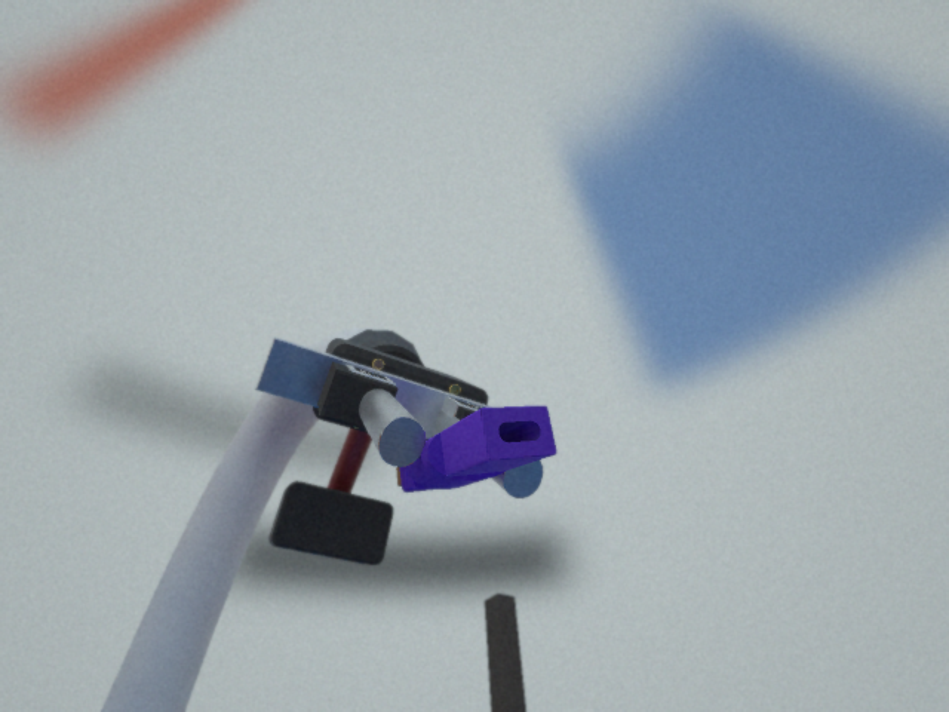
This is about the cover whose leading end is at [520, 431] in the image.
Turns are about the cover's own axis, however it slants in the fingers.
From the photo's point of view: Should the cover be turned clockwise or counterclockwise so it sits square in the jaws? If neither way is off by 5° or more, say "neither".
Clockwise
